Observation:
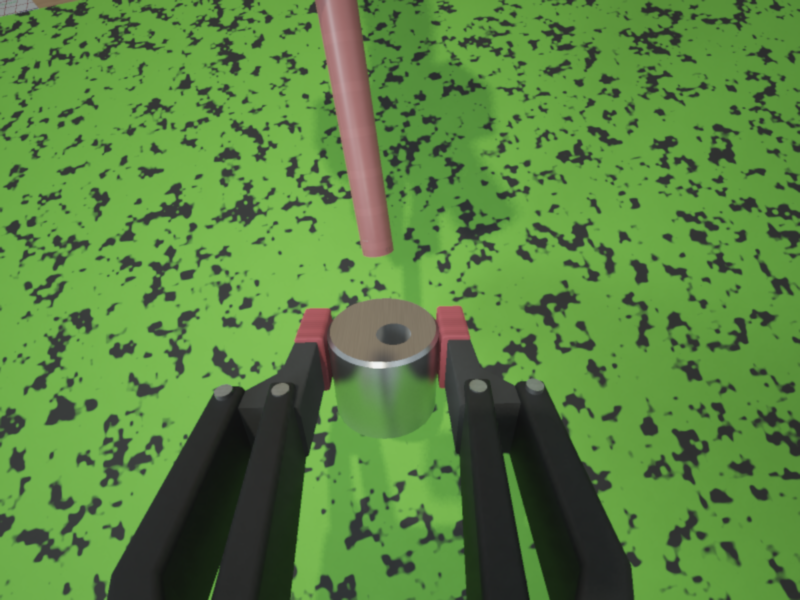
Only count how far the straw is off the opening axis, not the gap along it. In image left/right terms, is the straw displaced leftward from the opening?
Yes

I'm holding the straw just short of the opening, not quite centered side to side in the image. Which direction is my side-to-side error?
Leftward.

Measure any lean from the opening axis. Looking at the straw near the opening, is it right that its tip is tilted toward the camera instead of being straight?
Yes

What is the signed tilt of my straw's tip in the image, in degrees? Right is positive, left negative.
6°

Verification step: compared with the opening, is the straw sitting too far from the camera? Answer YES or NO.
YES
